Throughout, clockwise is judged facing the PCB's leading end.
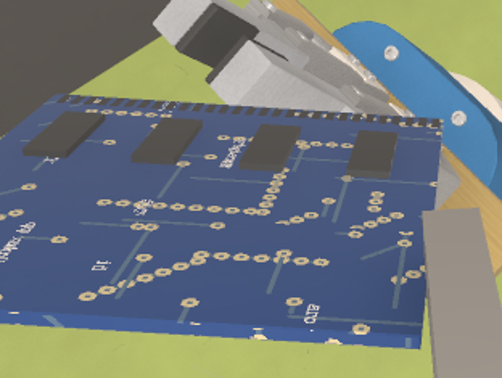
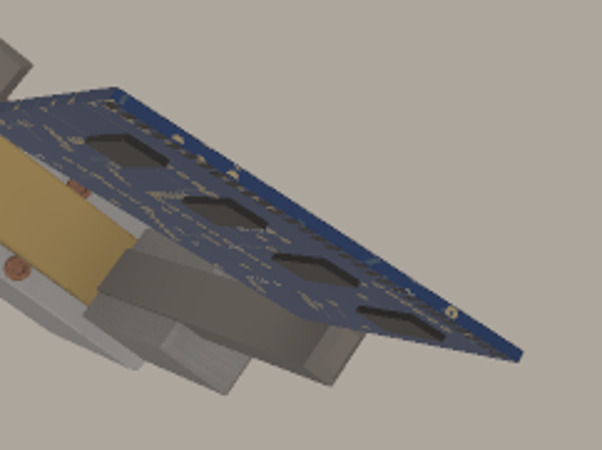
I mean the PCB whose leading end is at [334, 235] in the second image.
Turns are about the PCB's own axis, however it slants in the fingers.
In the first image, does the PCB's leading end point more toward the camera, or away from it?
away
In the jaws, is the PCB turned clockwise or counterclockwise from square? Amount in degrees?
counterclockwise, 5°
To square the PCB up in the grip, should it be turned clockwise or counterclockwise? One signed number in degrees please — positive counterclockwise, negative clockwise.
-5
